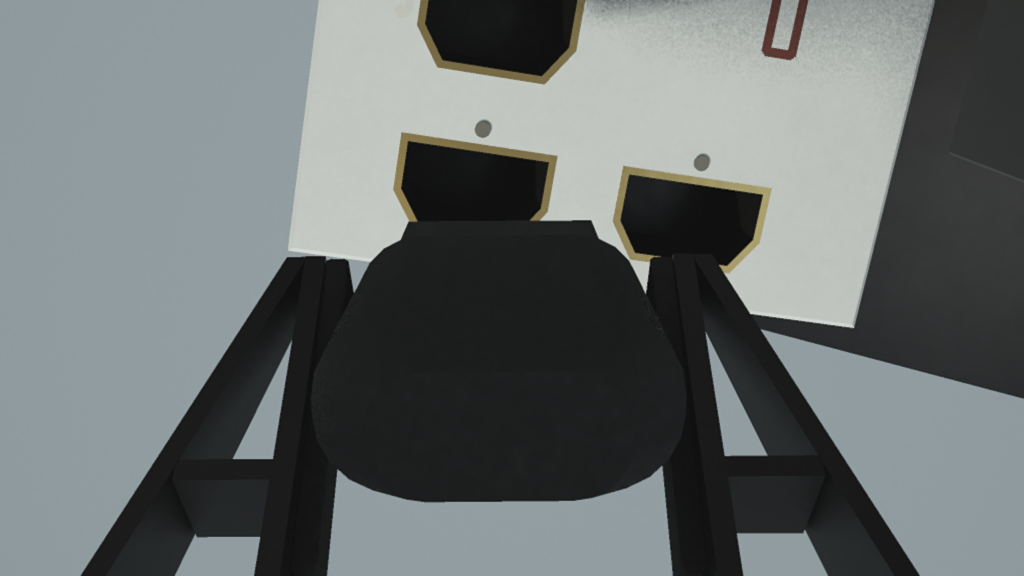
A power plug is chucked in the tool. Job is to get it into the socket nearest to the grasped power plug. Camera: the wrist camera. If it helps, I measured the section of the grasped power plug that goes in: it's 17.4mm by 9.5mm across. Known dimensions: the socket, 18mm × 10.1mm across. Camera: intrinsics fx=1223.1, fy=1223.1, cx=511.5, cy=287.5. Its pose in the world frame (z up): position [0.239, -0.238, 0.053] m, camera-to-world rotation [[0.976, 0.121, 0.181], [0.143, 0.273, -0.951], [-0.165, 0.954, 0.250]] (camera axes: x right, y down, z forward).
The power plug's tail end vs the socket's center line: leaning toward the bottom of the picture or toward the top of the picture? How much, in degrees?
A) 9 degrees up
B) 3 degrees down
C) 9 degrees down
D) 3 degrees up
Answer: D
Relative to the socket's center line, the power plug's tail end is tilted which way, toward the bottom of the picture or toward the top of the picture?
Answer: Up
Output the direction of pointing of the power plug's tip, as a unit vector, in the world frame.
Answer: [0.14, -0.99, 0.03]
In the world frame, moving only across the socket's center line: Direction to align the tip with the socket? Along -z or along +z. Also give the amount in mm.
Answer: 0.1 mm -z
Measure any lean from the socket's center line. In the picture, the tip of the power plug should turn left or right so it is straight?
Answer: left
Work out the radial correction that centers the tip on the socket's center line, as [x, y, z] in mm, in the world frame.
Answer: [0.0, 0.0, -0.1]
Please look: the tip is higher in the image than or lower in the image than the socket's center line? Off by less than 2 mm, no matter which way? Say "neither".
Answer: neither
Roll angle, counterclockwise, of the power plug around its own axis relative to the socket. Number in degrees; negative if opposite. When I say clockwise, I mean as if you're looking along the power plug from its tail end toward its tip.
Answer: 10
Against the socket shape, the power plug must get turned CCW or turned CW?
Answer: CW
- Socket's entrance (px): [472, 190]
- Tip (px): [500, 269]
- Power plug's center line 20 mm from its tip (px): [499, 321]
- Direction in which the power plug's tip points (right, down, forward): [-0.01, -0.23, 0.97]
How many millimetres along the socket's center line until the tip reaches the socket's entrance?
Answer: Unclear from nearly end-on: about 26 to 43 mm. A look from the side would settle it.
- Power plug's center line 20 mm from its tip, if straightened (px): [522, 331]
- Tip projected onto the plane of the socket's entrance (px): [472, 191]
